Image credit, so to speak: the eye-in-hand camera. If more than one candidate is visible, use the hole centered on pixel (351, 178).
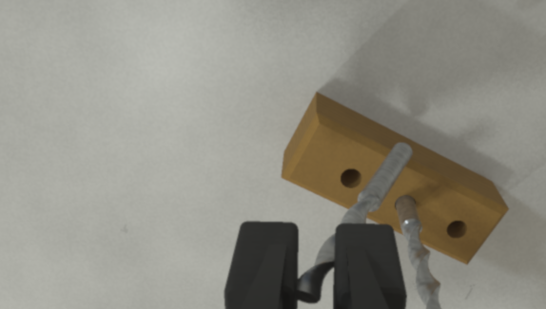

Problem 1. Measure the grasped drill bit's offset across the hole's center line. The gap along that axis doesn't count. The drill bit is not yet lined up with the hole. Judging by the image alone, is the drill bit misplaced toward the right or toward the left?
Toward the right
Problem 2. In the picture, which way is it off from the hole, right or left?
right
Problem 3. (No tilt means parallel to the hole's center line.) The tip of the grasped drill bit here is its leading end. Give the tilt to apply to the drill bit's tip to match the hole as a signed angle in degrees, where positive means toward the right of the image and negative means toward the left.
-21.0°
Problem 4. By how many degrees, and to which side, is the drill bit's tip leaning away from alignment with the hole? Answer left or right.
21.0 degrees, right
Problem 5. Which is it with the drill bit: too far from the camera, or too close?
Too close to the camera, 4.0 mm.
